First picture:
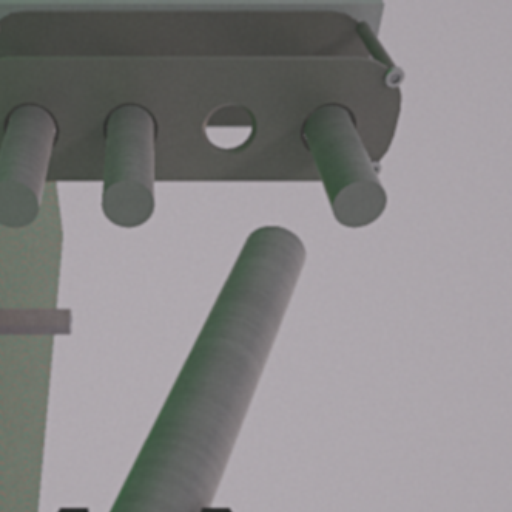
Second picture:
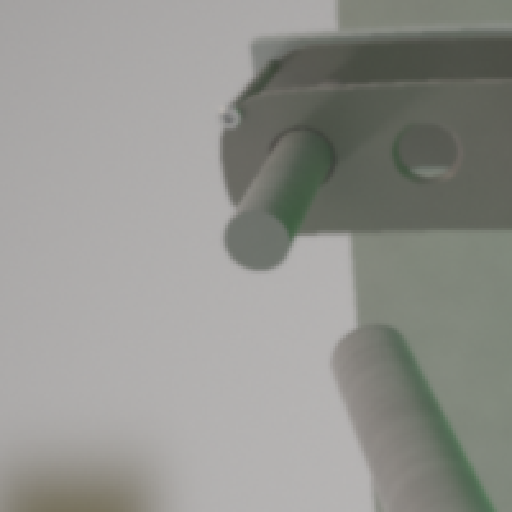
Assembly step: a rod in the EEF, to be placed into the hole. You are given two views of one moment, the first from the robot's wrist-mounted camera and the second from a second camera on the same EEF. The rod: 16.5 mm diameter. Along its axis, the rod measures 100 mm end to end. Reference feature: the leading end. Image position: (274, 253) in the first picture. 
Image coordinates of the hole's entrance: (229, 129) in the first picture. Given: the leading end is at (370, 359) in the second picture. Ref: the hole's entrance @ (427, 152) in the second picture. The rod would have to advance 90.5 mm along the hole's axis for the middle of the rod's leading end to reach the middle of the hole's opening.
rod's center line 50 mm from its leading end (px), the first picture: (218, 380)
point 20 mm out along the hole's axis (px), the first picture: (234, 156)
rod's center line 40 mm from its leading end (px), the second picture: (423, 478)
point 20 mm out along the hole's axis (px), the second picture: (419, 181)
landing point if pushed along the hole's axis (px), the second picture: (417, 180)
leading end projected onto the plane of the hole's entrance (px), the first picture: (240, 106)
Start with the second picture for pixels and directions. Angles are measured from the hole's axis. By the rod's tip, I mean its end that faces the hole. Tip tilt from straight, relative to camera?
8° away from the camera.
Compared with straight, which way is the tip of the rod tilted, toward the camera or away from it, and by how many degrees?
Away from the camera, 8°
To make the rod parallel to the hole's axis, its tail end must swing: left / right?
left
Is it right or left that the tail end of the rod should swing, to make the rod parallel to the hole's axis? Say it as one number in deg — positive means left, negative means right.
+20
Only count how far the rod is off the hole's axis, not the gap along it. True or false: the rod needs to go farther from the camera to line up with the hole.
False
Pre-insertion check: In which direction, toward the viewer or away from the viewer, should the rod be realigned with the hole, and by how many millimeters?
Toward the viewer, 9.2 mm
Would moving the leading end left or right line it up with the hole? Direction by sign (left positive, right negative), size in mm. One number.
-0.6
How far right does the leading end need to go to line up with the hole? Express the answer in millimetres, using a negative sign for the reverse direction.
+0.6
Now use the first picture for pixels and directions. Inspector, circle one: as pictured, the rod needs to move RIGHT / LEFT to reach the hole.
Left
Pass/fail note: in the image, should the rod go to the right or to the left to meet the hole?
To the left
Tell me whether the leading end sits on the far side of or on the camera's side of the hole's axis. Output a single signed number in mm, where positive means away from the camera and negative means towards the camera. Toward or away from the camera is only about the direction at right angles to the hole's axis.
-7.3
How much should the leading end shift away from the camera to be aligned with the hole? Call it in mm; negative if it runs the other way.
+7.3
